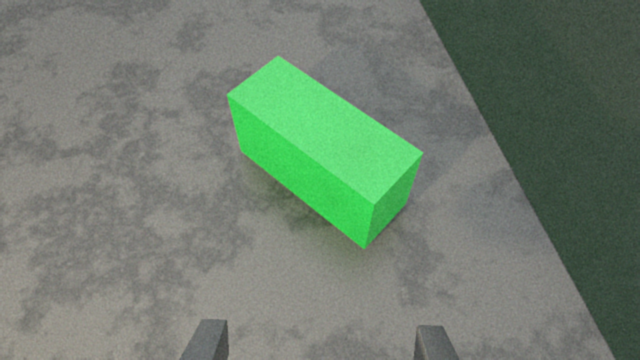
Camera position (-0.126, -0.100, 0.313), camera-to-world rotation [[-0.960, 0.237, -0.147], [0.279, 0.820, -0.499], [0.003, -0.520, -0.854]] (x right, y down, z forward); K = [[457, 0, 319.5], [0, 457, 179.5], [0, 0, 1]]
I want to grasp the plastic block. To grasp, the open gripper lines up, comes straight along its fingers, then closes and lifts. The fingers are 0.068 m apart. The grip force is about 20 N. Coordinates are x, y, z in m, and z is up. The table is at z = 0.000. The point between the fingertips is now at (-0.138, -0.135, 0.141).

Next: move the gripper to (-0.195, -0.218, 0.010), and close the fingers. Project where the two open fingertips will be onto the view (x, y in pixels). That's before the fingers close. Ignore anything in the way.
(316, 240) and (411, 243)

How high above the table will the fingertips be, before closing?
0.010 m

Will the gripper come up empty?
Yes.
